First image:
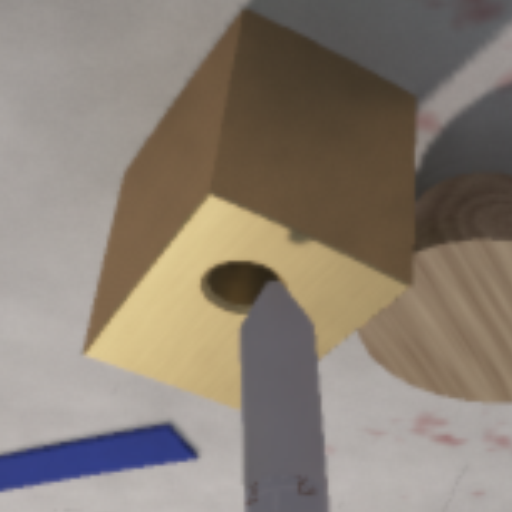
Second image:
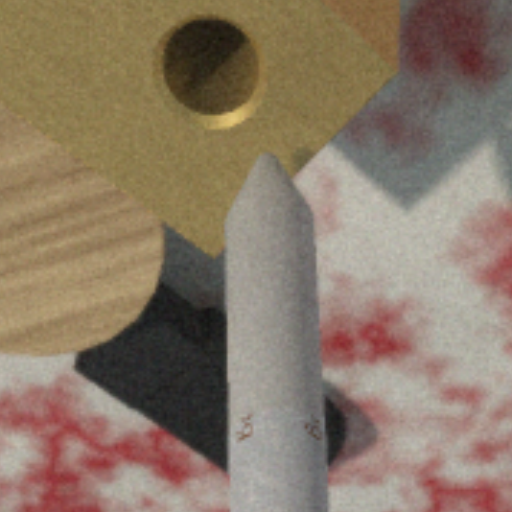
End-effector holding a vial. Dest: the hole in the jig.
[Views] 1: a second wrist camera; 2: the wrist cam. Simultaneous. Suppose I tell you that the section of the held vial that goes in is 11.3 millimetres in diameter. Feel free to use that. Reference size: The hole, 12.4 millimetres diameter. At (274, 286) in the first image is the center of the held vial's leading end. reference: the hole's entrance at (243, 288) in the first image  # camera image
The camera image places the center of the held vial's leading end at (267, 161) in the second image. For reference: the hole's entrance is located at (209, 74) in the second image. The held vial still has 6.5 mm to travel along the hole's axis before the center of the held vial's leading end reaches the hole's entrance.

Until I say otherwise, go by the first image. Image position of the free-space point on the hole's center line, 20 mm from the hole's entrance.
(230, 384)
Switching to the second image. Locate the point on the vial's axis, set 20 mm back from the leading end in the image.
(271, 289)
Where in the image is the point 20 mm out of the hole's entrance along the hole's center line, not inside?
(195, 180)
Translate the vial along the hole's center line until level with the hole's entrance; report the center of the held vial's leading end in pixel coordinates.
(270, 129)
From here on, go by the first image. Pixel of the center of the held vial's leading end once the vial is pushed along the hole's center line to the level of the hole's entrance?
(278, 256)
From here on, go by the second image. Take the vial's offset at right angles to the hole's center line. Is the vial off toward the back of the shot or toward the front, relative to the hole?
Toward the back
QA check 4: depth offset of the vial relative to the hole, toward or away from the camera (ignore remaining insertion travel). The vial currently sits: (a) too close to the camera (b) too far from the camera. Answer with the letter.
b
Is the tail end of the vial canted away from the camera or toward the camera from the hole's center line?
away
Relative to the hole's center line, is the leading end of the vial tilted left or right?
left
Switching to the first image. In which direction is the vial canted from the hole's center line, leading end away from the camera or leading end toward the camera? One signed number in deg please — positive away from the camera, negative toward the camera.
7
